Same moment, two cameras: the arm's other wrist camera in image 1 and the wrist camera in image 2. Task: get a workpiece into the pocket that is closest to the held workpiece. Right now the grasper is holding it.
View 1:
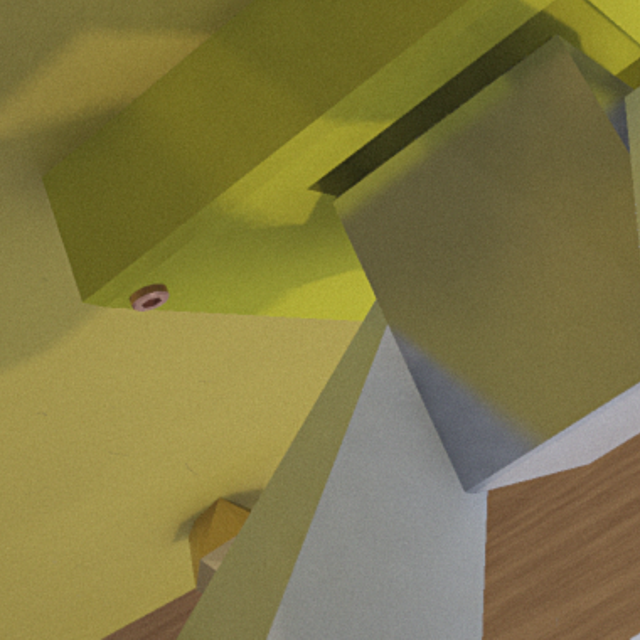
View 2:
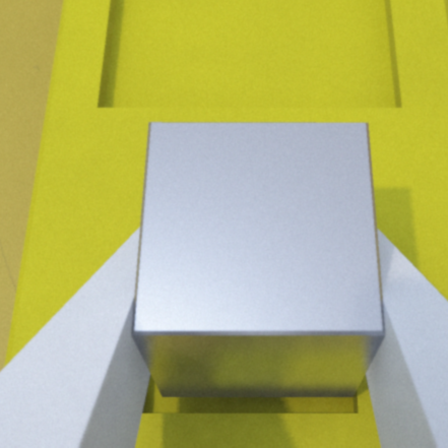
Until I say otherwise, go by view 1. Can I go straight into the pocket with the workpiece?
Yes. It's lined up and straight, so push it straight in.
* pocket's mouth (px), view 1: (511, 127)
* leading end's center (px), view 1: (504, 145)
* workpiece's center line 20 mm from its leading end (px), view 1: (569, 263)
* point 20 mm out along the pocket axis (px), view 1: (576, 243)
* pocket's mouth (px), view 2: (248, 307)
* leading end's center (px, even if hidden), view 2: (257, 307)
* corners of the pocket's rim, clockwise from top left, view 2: (151, 215), (346, 215), (358, 413), (137, 413)
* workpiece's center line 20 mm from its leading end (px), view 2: (258, 271)
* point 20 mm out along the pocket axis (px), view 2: (247, 272)
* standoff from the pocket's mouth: 2 mm
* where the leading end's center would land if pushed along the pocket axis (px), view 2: (257, 310)
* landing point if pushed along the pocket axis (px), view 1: (498, 134)
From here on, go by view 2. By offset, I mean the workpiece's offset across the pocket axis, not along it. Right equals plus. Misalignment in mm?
2 mm
